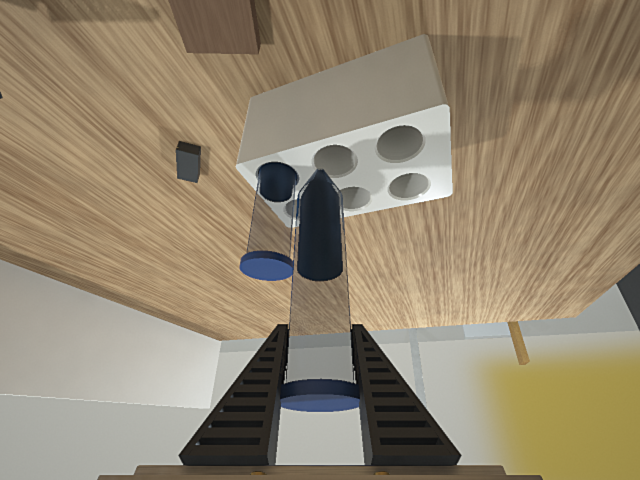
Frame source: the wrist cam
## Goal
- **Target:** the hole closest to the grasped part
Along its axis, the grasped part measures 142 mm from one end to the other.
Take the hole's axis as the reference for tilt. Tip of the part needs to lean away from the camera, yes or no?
No
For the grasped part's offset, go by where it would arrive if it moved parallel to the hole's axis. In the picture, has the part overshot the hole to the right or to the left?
It has overshot to the left.
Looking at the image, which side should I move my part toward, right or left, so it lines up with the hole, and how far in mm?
Right, 10.2 mm
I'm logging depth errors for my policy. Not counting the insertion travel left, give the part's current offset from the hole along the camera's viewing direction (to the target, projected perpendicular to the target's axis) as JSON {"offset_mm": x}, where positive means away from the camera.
{"offset_mm": -5.8}
